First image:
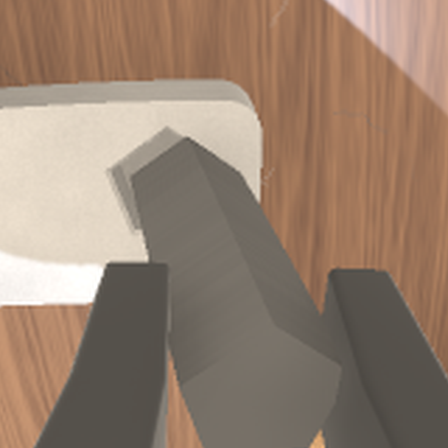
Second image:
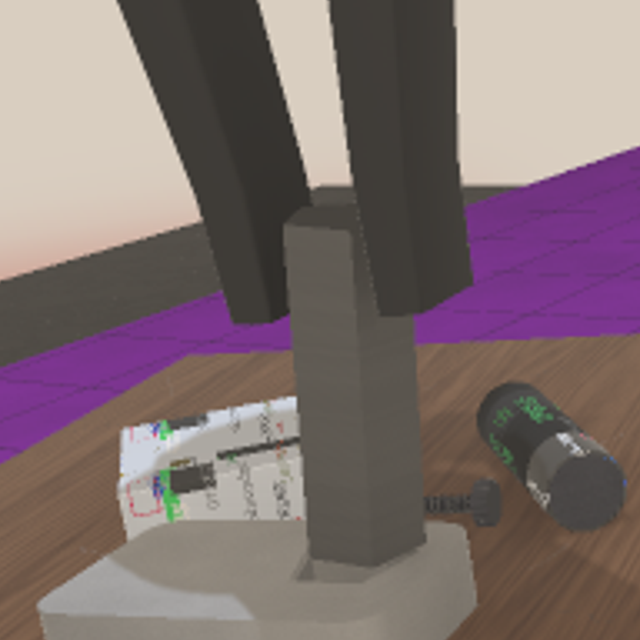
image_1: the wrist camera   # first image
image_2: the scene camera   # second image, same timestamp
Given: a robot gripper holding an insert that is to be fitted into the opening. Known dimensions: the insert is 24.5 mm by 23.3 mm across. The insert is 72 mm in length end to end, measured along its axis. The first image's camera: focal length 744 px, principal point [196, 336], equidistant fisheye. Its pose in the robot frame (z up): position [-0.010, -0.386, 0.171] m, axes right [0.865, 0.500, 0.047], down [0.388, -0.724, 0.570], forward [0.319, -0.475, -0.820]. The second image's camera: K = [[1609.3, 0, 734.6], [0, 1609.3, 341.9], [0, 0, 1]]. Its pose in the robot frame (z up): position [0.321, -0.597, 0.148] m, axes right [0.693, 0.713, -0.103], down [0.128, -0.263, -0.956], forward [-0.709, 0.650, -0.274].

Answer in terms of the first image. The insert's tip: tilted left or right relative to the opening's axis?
left
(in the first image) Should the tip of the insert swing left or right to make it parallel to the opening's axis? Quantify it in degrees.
right, 6.8°
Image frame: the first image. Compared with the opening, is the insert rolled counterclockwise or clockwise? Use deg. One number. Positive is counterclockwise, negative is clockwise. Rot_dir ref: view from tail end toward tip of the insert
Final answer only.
-2.0
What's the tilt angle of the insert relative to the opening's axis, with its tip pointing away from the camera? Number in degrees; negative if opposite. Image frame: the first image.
-0.6
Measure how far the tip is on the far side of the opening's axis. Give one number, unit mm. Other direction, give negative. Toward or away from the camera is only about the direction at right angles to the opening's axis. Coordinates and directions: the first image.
-0.5
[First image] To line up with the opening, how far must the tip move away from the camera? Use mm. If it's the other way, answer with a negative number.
+0.5
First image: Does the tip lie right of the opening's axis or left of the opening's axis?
right
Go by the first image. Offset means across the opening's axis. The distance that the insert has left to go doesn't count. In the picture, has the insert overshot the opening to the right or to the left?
It has overshot to the right.
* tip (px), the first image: [185, 191]
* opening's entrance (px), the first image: [168, 187]
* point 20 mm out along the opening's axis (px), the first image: [169, 227]
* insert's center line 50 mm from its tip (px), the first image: [232, 315]
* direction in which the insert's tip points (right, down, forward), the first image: [-0.17, -0.57, 0.81]
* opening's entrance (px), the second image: [352, 558]
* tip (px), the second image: [366, 543]
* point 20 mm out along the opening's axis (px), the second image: [336, 472]
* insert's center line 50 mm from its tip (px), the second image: [351, 320]
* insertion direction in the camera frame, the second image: [0.10, 0.96, 0.27]
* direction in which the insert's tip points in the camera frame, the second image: [-0.01, 0.95, 0.31]
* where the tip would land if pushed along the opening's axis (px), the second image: [368, 558]
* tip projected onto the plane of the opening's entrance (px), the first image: [184, 184]
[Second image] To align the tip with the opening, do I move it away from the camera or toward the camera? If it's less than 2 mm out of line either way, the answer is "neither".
neither
